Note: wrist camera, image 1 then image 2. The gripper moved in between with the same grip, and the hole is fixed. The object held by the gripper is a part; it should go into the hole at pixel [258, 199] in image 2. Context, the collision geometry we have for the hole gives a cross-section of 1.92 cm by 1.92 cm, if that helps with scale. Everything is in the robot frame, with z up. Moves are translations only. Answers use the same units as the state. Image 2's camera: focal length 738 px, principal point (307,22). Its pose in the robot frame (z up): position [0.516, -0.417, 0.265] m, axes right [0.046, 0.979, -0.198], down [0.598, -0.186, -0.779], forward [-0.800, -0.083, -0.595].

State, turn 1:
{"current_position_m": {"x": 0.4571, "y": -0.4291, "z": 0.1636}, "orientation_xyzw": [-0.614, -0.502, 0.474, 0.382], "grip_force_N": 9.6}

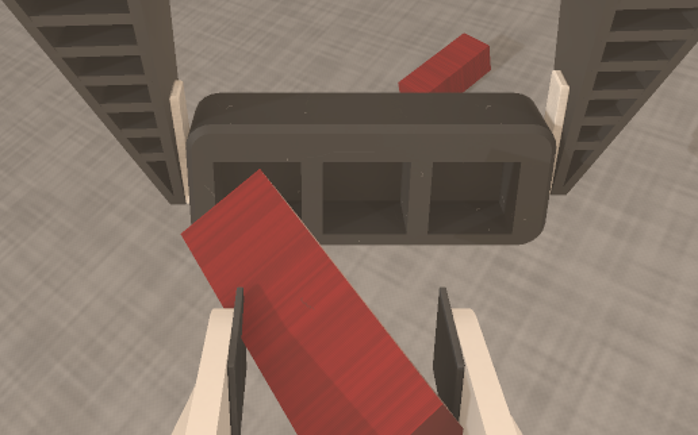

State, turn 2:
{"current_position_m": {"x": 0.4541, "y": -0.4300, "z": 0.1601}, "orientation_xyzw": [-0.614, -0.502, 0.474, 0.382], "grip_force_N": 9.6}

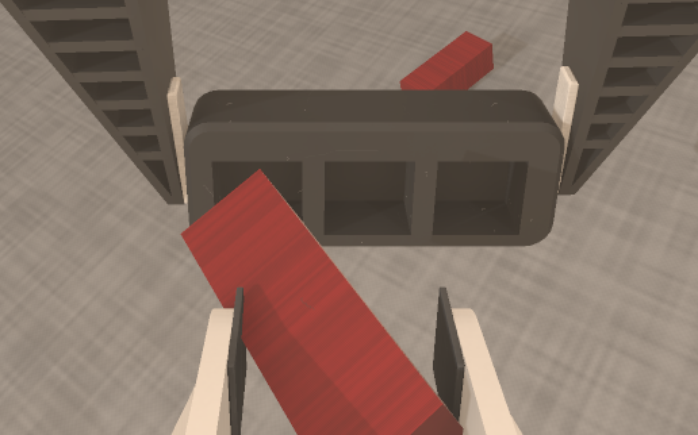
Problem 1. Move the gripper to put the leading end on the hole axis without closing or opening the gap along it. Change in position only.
{"x": 0.0034, "y": -0.0019, "z": -0.0129}
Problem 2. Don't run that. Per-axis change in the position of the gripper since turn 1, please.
{"x": -0.0030, "y": -0.0009, "z": -0.0035}
